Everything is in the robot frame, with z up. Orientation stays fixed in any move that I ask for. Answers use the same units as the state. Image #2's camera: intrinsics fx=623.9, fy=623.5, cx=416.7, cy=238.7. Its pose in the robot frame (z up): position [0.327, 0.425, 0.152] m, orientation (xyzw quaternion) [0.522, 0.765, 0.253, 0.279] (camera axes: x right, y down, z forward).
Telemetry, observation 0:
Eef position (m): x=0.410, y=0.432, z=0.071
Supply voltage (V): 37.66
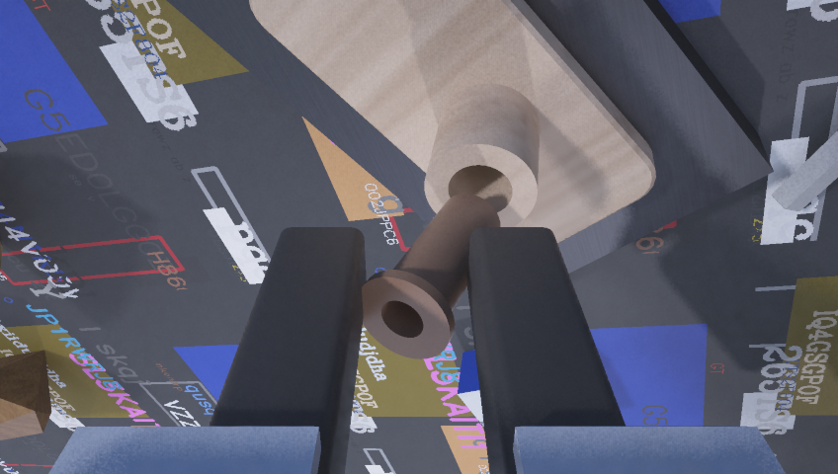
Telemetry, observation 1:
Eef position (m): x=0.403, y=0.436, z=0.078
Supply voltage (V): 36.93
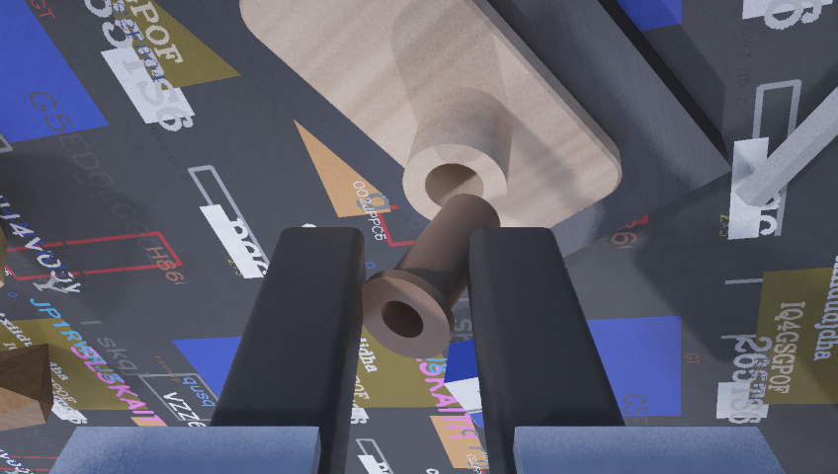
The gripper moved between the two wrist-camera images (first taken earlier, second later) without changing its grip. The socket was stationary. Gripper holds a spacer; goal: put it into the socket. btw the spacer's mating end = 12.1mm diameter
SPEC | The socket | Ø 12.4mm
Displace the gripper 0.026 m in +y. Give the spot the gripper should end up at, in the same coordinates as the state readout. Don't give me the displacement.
x=0.403, y=0.462, z=0.078

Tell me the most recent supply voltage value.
36.93 V
